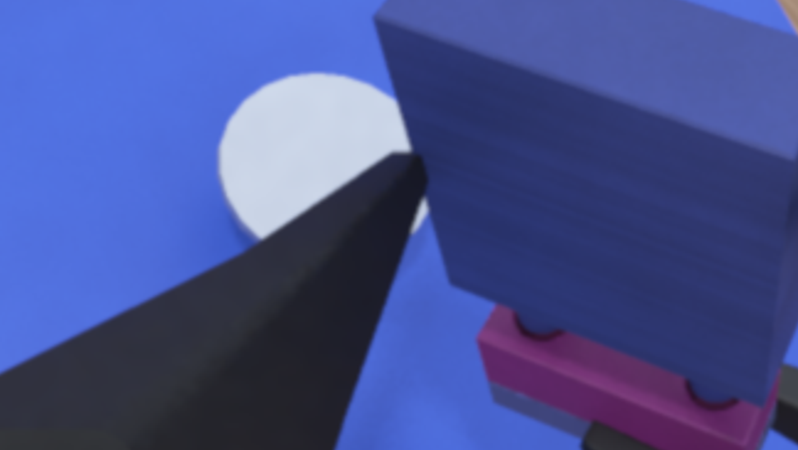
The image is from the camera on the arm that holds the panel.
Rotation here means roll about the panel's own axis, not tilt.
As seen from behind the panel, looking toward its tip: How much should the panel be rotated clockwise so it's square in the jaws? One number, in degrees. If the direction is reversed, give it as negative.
-24

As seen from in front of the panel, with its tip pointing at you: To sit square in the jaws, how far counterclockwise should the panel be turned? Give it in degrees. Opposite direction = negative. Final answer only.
-24

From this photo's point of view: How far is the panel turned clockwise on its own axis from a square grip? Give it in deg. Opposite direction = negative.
+24
